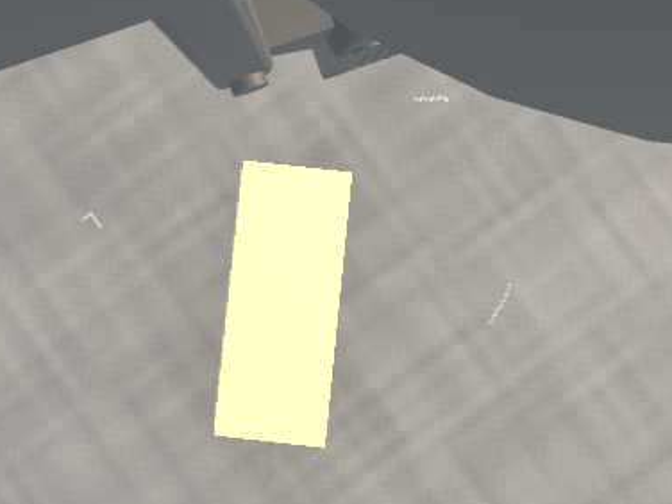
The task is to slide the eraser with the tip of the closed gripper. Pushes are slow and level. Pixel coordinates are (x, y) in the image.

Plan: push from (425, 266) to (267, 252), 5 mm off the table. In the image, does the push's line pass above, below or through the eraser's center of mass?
Above it

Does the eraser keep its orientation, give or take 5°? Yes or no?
No
